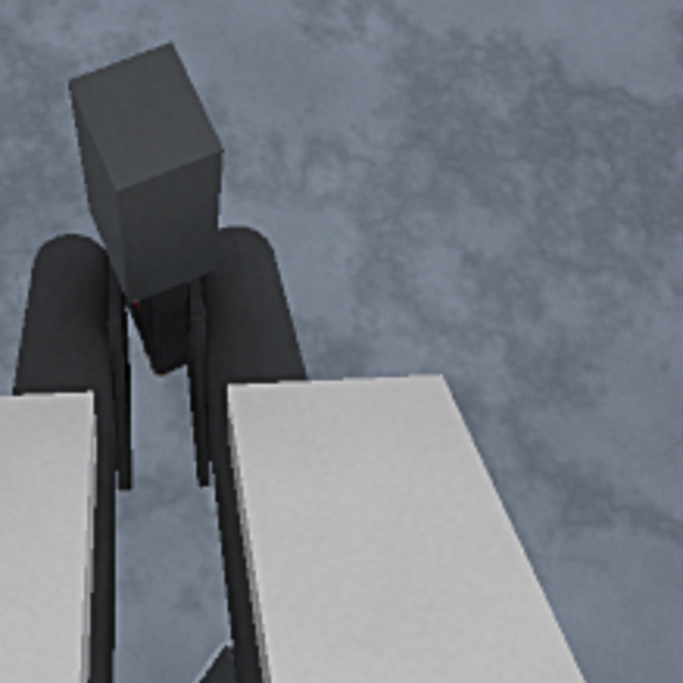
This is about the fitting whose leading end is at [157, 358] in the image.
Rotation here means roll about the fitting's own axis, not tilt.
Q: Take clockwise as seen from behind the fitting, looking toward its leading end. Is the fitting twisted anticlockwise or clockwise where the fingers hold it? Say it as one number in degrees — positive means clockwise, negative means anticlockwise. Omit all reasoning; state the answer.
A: -20
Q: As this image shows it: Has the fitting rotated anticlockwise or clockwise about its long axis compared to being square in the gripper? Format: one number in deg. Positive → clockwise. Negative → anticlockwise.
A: -20
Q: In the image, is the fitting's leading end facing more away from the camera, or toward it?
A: away
